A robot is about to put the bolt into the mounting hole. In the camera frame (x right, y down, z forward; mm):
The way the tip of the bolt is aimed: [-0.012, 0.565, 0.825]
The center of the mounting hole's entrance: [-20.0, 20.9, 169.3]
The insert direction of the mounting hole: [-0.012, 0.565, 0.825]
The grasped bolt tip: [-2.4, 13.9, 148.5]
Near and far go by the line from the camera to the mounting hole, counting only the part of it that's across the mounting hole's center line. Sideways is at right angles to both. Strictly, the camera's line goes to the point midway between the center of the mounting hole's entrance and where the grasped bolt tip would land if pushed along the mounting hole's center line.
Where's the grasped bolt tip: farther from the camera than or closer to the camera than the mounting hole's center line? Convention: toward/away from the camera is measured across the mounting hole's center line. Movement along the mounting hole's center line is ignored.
Closer
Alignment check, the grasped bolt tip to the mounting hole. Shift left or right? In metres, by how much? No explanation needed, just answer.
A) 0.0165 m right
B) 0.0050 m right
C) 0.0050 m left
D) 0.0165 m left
D
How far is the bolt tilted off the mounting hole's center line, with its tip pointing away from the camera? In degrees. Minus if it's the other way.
0
